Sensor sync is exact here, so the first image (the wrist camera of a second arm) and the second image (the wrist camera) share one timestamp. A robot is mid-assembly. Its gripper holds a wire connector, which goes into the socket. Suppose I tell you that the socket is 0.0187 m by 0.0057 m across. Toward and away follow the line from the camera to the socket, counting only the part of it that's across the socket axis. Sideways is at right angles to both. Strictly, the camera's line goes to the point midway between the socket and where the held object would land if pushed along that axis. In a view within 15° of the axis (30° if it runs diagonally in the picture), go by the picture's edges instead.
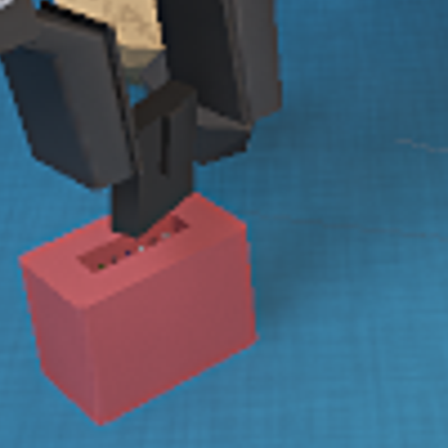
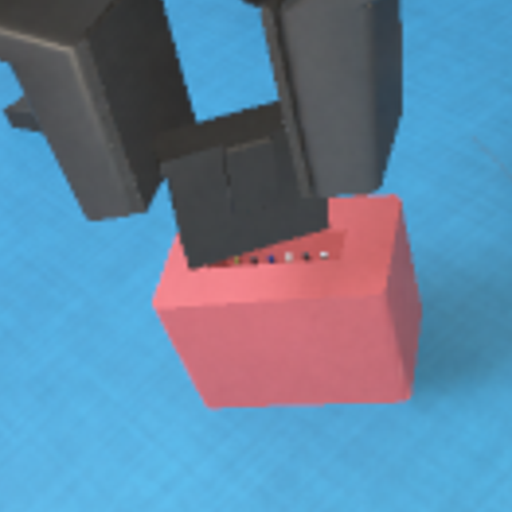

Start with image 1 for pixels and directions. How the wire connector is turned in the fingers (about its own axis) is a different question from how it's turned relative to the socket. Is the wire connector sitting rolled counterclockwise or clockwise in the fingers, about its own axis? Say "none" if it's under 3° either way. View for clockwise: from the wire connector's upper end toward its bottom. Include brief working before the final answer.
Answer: Across its bottom, its midline runs from (139, 208) to (167, 216)
Square in the fingers, that would run from (144, 206) to (162, 218)
So it's rolled about 27° counterclockwise
=> Counterclockwise
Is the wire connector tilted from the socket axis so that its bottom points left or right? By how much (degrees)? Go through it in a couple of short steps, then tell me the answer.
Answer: Bottom at (153, 212)
10 mm back along its center line: (154, 153)
If it were straight, that would be at (145, 156)
The difference has a component of 8.9 px right
At about 6.64 px/mm, that's 8.9 / 6.64 = 1.3 mm
Its upper end leans asin(1.3 / 10) = 7° that way, so its bottom points left
=> 7° left
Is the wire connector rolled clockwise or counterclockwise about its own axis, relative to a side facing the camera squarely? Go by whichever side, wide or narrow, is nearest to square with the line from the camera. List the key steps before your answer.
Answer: Across its bottom, its midline runs from (139, 208) to (167, 216)
Square to the camera, that would run from (137, 212) to (169, 212)
So it's rolled about 28° clockwise
=> Clockwise
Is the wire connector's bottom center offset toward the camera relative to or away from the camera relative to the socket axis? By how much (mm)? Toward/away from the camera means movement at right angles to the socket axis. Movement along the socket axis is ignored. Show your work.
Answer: Image 1: bottom at (153, 212), socket at (133, 242)
Image 2: bottom at (255, 238), socket at (276, 248)
Let g be the gap along the axis, d the offset away from image 1's camera, and s the offset to the right in image 1
s ≈ 3.7 mm
In image 1 it looks 4.1 mm out along the axis: 0.84 g + 0.55 d - 0.01 s = 4.1
In image 2 it looks -2.1 mm across the axis (right is positive): 0.8 d + 0.6 s = -2.1
Solving: g = 8.5 mm, d = -5.4 mm
=> 5.4 mm toward
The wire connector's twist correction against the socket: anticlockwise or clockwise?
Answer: The twist correction is clockwise.
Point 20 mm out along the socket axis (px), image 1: (117, 134)
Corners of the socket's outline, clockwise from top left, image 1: (74, 258), (171, 212), (191, 226), (93, 273)
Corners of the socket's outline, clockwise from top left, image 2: (217, 239), (347, 229), (340, 259), (207, 268)
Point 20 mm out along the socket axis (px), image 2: (238, 135)
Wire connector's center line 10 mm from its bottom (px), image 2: (246, 178)
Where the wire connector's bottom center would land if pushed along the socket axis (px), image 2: (271, 283)
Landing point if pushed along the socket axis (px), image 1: (159, 257)
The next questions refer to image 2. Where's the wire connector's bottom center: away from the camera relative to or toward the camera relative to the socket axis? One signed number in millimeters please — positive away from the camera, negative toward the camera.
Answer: -6.2
